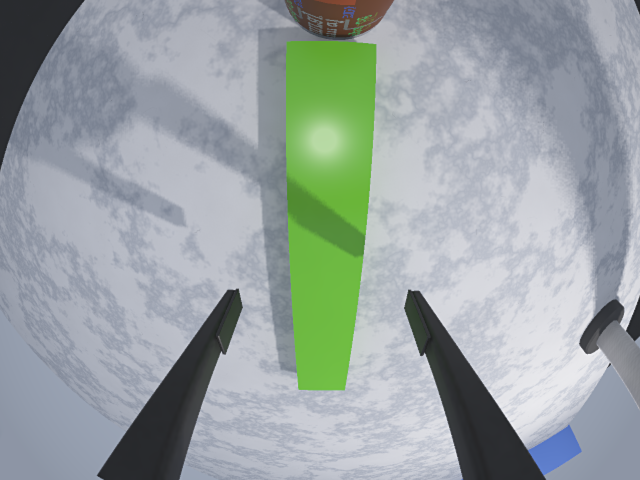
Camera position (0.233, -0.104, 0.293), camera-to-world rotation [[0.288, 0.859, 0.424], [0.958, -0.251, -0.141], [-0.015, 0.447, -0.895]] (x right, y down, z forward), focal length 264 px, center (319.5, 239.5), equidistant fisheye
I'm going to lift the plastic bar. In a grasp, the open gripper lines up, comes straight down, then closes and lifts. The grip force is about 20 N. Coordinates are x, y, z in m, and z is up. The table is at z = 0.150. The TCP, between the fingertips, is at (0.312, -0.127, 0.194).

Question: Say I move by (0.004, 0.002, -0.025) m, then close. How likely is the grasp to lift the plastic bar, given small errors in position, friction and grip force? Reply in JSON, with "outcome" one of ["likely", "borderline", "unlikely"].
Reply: {"outcome": "borderline"}

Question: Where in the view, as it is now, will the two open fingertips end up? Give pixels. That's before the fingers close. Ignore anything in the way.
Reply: (258, 275) and (399, 276)

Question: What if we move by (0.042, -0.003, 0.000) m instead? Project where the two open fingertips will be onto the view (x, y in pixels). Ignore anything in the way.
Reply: (269, 351) and (407, 350)

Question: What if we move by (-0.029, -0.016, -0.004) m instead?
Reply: (192, 252) and (362, 253)

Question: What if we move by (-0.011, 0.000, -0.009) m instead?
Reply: (236, 270) and (399, 271)
